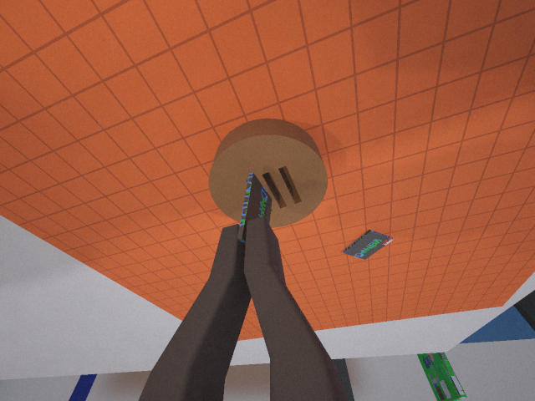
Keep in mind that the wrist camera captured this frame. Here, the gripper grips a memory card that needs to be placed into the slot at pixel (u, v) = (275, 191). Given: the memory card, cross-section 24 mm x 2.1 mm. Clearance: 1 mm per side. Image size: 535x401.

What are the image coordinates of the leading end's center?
(261, 186)
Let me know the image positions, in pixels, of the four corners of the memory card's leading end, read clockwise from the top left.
(249, 172), (253, 172), (272, 198), (268, 199)
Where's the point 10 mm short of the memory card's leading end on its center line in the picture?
(259, 204)
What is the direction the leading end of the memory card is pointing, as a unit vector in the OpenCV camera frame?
[0.11, -0.86, 0.50]
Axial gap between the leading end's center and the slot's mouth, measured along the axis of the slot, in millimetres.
4 mm
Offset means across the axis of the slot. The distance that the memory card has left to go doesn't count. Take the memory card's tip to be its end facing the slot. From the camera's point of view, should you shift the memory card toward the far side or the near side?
The far side
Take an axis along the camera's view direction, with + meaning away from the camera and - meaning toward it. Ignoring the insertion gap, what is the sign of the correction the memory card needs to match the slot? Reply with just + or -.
+
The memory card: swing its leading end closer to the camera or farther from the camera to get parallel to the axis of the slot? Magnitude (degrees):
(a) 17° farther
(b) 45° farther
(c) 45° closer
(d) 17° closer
a
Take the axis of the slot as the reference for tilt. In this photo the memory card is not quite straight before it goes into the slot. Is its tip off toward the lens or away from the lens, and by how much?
Toward the lens, 17°
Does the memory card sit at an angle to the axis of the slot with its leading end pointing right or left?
right
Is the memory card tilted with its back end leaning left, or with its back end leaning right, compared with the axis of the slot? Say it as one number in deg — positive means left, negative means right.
7
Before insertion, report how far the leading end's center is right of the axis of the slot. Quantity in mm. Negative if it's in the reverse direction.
-7
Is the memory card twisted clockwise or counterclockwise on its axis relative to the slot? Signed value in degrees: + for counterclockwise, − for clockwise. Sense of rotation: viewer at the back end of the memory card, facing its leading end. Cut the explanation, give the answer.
-2
